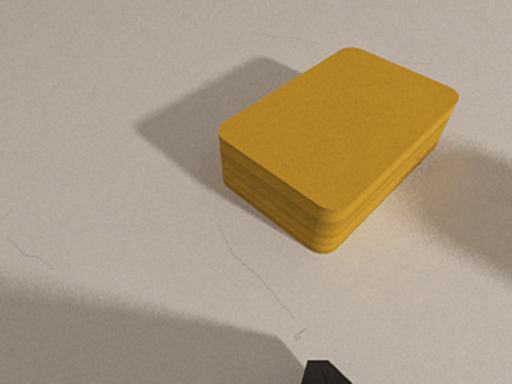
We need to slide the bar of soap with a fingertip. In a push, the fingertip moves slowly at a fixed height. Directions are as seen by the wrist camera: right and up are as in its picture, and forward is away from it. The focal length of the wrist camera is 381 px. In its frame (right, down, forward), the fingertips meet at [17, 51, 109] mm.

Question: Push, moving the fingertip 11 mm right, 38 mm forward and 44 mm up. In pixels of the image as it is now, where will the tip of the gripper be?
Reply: [329, 211]

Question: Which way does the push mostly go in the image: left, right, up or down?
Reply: up

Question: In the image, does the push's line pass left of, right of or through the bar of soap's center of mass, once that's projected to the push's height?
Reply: Through it

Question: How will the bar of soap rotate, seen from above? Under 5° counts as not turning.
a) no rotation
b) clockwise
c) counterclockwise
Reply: a

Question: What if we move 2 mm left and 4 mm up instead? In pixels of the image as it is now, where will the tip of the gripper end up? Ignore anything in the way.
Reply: [310, 356]

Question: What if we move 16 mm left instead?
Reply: [260, 370]
